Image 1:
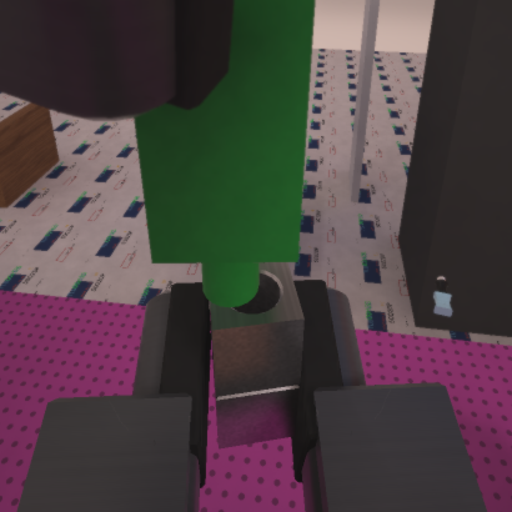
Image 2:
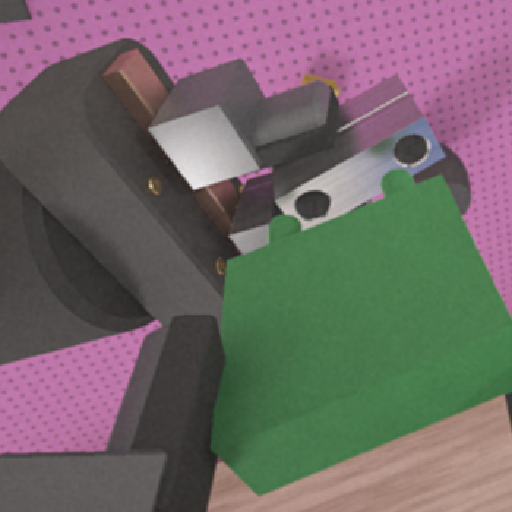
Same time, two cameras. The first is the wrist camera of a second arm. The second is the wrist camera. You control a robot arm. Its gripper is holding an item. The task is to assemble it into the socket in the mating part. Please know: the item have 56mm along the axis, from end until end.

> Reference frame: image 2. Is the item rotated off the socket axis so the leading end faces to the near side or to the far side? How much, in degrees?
0.7° to the near side

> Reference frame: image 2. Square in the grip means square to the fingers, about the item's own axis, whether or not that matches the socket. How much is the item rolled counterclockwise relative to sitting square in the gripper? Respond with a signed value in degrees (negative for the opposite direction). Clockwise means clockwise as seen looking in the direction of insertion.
21.8

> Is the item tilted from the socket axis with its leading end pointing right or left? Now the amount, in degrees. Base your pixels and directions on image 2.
2.2° right

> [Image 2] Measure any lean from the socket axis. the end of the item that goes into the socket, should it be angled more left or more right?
left

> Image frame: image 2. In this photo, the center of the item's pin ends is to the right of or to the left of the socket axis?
left

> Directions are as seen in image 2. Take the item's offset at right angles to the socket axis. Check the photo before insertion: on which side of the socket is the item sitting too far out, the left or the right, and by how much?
The left, 7 mm

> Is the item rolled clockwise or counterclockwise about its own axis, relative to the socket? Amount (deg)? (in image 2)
7.5° clockwise
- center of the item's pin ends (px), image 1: (234, 222)
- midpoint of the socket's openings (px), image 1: (242, 234)
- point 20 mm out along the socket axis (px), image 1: (241, 143)
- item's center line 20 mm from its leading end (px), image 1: (232, 119)
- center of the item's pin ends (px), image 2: (340, 203)
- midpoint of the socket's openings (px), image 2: (362, 178)
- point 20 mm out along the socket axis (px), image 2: (378, 225)
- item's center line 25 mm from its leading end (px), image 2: (354, 276)
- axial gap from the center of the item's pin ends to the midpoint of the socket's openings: 8 mm
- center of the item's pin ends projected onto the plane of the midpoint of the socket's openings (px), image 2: (336, 185)
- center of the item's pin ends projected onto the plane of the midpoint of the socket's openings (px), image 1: (234, 258)

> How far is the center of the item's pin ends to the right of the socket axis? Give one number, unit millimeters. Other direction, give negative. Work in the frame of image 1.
-2

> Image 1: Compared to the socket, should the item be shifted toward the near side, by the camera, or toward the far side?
Toward the far side, 7 mm.

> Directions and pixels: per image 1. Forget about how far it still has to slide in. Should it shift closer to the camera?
No
